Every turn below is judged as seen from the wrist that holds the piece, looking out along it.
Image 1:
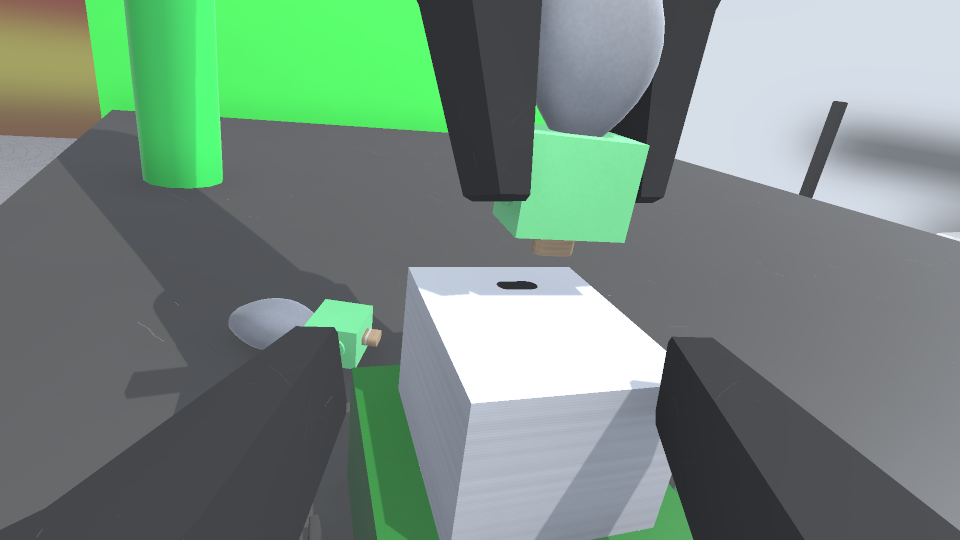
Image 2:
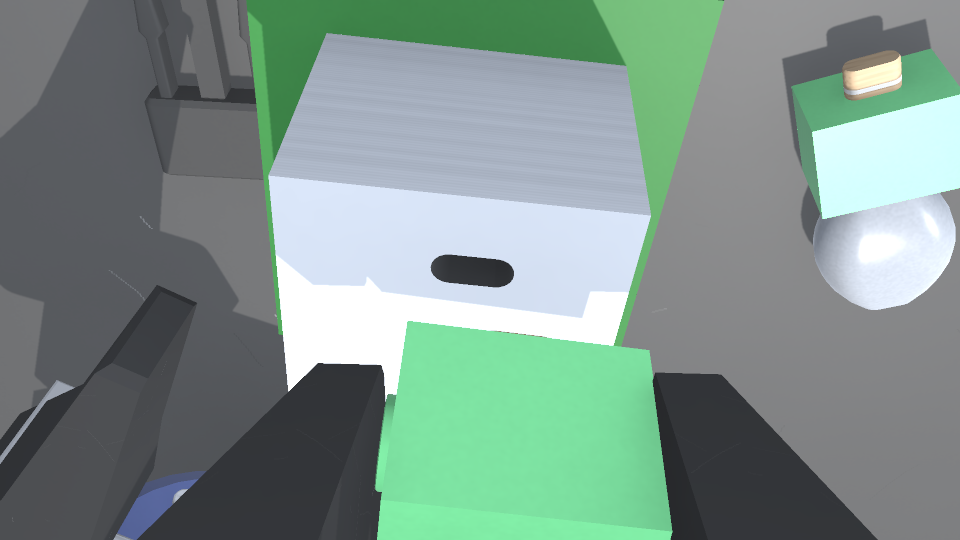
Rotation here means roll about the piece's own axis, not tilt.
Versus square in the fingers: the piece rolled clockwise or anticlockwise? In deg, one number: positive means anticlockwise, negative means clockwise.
-8
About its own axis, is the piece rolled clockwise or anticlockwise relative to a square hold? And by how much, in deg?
clockwise, 8°
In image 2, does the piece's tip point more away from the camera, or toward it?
away
